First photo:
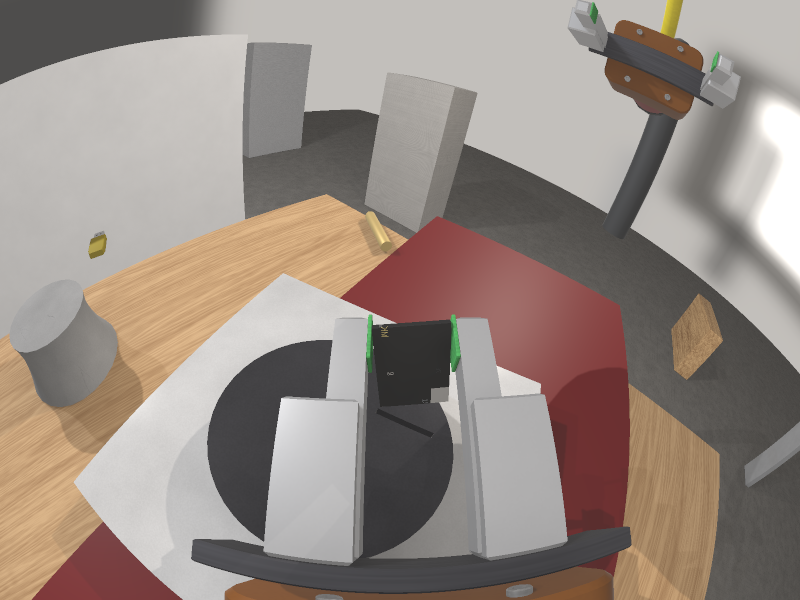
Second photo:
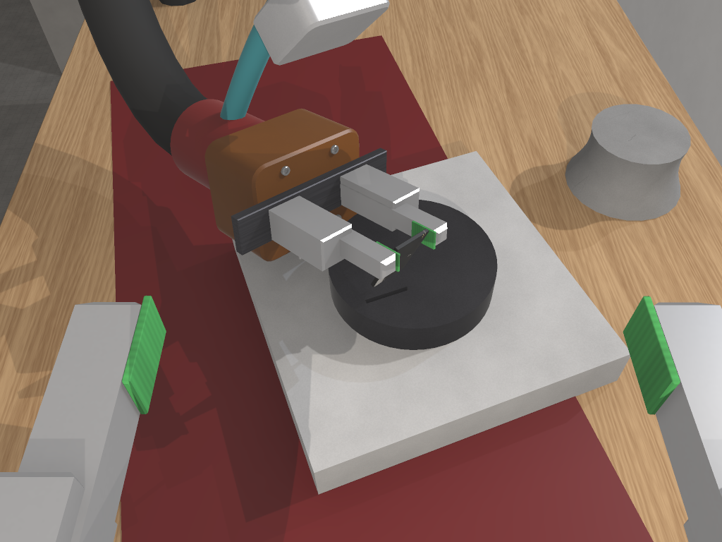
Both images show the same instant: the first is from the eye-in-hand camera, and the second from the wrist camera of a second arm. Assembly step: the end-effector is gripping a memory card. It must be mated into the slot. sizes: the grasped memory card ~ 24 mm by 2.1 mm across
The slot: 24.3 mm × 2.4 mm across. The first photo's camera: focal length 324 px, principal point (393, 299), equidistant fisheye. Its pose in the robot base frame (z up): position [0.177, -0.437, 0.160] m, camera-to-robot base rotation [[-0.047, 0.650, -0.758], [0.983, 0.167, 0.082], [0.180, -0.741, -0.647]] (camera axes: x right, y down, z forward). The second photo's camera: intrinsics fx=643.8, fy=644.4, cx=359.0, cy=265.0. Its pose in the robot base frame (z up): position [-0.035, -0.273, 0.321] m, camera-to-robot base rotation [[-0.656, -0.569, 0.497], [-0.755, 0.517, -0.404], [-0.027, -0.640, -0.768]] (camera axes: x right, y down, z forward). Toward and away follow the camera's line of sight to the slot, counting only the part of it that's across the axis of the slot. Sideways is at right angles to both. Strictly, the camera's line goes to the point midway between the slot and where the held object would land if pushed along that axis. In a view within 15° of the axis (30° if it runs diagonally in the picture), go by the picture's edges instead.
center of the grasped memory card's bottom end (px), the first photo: (414, 402)
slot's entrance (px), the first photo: (404, 423)
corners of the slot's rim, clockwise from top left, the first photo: (377, 408), (433, 433), (431, 438), (375, 412)
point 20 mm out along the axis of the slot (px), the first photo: (416, 397)
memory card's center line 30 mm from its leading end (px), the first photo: (411, 329)
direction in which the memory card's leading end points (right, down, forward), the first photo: [0.06, 0.91, 0.41]
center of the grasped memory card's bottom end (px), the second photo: (387, 276)
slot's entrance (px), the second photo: (387, 294)
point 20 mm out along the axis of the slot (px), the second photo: (387, 271)
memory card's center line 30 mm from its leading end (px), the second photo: (410, 241)
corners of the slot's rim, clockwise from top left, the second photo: (365, 300), (407, 286), (409, 289), (366, 303)
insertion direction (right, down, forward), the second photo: [0.03, 0.64, 0.77]
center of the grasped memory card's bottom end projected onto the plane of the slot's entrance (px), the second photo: (387, 295)
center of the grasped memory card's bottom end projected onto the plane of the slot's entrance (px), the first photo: (404, 423)

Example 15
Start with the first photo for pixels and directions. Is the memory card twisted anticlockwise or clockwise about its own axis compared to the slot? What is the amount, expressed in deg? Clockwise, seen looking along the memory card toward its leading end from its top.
anticlockwise, 24 degrees

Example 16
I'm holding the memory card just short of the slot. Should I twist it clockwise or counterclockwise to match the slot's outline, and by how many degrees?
Clockwise, 24 degrees.

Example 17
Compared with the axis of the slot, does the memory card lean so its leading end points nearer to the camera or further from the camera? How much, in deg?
nearer, 11 degrees

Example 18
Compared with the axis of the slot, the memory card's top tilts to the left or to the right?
left

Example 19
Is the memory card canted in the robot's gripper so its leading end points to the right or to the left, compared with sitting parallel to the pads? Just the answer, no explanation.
right
